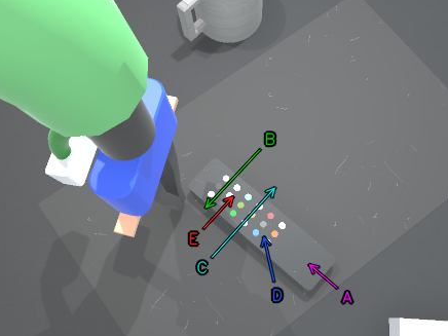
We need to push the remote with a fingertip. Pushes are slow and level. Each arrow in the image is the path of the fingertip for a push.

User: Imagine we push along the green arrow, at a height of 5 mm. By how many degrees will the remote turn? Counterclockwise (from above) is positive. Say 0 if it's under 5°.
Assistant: 31
